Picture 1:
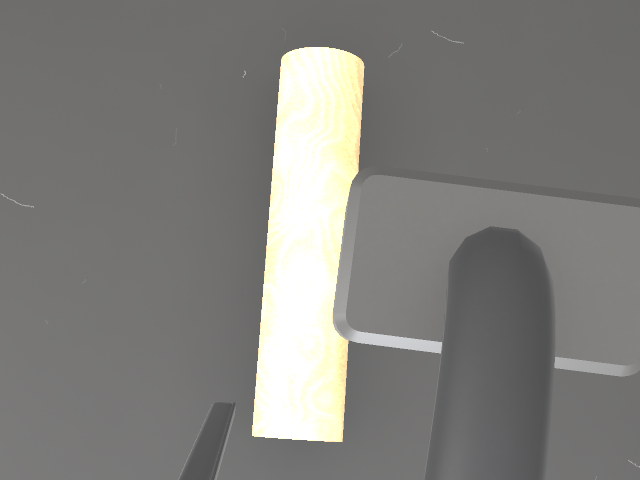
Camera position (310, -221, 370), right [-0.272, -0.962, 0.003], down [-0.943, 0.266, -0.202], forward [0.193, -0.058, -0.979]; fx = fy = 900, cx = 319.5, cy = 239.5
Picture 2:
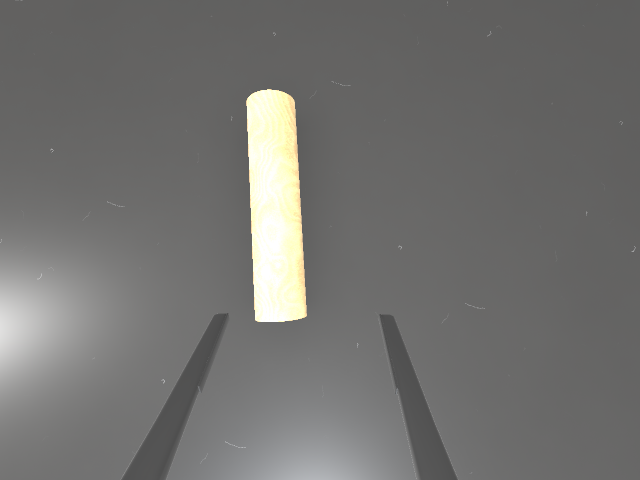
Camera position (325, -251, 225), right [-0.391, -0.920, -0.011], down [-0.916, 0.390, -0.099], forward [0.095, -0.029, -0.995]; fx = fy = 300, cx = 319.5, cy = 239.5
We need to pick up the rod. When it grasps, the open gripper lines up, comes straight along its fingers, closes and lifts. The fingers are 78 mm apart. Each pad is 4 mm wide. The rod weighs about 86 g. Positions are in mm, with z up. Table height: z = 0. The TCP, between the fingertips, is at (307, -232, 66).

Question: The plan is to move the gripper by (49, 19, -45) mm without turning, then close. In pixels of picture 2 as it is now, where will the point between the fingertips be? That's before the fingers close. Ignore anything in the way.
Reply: (254, 250)

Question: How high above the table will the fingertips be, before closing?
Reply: 21 mm

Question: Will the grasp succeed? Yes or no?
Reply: Yes
